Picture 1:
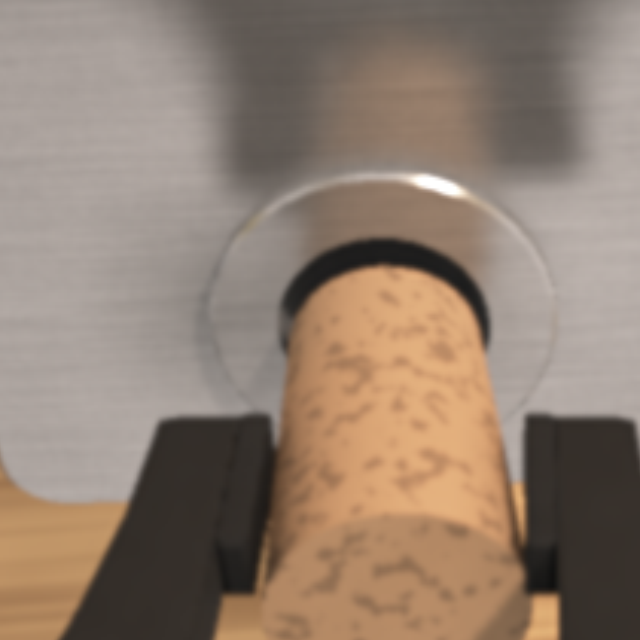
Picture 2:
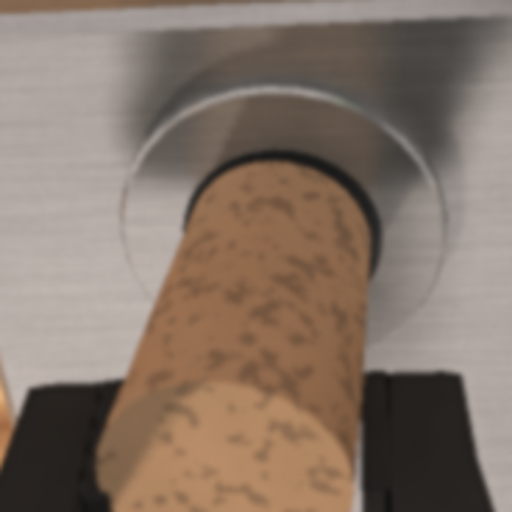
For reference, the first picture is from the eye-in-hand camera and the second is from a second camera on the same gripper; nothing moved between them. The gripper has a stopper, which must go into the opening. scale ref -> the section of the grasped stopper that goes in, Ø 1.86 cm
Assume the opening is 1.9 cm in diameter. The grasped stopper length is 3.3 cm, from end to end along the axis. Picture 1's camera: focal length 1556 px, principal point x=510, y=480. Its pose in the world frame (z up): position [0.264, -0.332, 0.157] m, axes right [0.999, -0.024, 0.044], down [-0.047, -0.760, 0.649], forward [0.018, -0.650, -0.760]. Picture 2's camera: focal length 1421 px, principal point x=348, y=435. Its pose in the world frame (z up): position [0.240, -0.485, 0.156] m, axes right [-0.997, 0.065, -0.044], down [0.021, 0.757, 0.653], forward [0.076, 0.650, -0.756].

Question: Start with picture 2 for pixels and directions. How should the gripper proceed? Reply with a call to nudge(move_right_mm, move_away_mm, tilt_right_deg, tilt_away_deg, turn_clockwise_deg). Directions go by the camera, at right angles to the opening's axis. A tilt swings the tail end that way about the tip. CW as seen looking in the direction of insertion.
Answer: nudge(0.2, 0.8, 2, -1, 0)
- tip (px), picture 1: x=385, y=348
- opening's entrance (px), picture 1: x=384, y=329
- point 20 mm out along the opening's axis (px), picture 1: x=380, y=474
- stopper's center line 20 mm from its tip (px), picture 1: x=392, y=495
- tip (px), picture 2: x=279, y=241
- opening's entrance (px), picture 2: x=282, y=238
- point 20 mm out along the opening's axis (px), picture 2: x=263, y=369
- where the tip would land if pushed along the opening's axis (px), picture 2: x=281, y=231
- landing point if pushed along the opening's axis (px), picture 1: x=385, y=336
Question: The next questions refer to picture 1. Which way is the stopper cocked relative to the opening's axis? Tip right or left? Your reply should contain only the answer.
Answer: left
